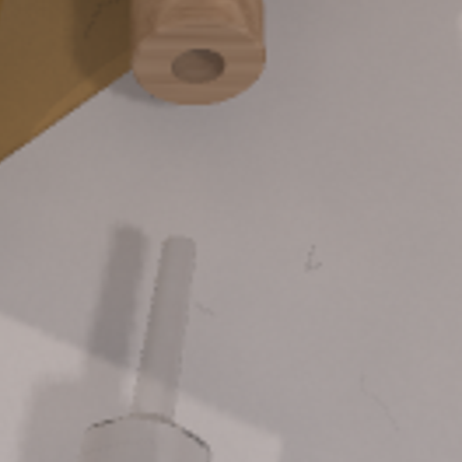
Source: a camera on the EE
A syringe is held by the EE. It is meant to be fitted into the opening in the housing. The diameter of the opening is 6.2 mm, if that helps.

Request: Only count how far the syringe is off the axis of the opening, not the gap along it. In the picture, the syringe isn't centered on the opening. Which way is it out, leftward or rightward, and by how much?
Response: Leftward, 2.4 mm
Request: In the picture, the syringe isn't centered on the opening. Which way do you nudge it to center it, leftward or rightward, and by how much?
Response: Rightward, 2.4 mm
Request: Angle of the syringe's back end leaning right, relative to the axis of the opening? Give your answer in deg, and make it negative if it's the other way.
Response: -9
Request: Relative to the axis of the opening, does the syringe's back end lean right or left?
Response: Left
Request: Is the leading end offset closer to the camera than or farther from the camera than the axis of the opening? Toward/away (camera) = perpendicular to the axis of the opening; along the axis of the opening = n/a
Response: Farther
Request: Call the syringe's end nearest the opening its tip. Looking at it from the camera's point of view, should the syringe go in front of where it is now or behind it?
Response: front
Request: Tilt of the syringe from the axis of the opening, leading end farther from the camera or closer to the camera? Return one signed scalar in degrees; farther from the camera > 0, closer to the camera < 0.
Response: +2
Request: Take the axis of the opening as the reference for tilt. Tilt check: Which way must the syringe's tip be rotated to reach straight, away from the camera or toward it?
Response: The tip must be rotated 2° toward the camera.
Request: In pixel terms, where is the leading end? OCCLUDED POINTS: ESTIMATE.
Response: (179, 245)
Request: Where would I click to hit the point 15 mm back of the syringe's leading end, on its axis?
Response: (160, 364)
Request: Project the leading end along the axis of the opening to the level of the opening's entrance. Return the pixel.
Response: (177, 78)
